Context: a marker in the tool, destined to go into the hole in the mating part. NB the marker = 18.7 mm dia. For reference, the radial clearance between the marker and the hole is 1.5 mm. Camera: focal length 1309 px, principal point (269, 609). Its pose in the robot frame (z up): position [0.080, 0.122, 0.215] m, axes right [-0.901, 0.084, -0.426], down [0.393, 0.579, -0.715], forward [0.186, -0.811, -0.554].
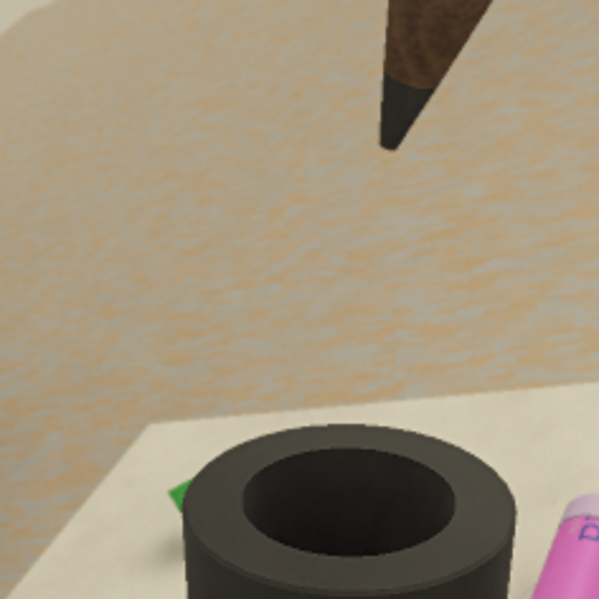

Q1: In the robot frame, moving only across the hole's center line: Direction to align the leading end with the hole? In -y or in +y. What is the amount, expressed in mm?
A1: +y, 16.9 mm
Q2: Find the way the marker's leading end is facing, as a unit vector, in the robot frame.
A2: [0.62, -0.16, -0.76]
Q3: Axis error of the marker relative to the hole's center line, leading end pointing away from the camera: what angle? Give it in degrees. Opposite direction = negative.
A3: 8
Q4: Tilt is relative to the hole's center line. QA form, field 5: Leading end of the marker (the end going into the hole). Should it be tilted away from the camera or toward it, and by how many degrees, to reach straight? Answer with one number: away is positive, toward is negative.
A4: -8°
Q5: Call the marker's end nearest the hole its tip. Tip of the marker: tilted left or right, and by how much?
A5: Left by 16°
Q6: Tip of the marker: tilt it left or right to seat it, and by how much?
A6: Right by 16°
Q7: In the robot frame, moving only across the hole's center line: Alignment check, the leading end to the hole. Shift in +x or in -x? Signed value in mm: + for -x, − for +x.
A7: -5.0
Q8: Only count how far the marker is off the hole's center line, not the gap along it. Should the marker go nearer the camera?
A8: Yes
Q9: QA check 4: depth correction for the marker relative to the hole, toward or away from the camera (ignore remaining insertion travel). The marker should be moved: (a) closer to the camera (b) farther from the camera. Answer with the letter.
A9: a
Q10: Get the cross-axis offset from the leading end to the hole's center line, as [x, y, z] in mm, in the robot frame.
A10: [5.0, 16.9, 2.4]
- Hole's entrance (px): (348, 498)
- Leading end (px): (387, 146)
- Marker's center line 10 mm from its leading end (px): (420, 46)
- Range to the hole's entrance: 13.3 cm
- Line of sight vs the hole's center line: 60 degrees
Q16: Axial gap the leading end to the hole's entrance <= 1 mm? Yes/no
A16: No
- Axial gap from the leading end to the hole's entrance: 30.0 mm
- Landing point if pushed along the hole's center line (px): (377, 420)
